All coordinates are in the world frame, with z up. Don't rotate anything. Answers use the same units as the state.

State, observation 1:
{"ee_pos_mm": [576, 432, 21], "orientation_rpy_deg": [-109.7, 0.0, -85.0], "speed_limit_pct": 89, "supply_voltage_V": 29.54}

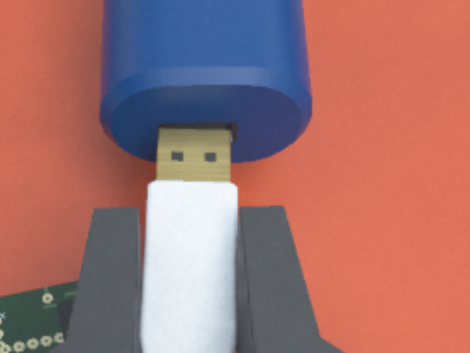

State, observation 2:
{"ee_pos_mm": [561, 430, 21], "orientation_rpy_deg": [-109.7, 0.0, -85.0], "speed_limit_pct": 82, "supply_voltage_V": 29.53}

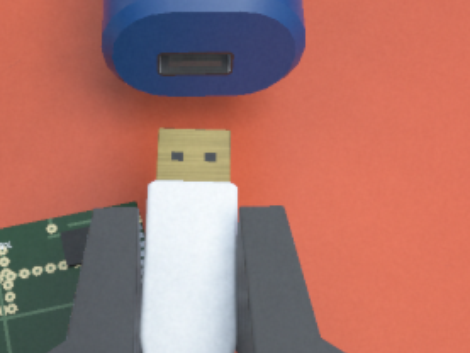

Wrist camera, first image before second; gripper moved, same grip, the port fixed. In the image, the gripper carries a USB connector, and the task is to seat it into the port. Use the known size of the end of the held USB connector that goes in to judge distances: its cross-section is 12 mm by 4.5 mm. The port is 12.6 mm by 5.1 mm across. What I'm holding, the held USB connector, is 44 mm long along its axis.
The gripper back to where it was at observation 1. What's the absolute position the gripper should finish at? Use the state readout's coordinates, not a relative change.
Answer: [576, 432, 21]
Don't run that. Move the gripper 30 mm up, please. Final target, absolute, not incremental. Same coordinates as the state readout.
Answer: [561, 430, 51]
